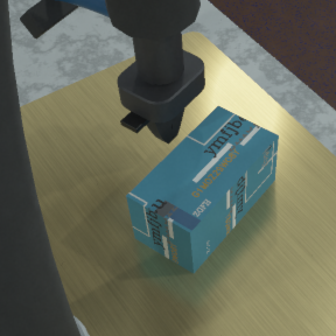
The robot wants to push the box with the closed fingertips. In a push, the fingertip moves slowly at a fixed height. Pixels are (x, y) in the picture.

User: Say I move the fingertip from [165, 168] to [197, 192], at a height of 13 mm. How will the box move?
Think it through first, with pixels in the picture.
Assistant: In the picture, it goes mostly right.
The center of mass is at [206, 187]. Projected to the push's height, it's at [206, 200].
The push's line passes through the center of mass.
Pushing right, through the center of mass, slides it with almost no turn.
Answer: It slides along with almost no turn.
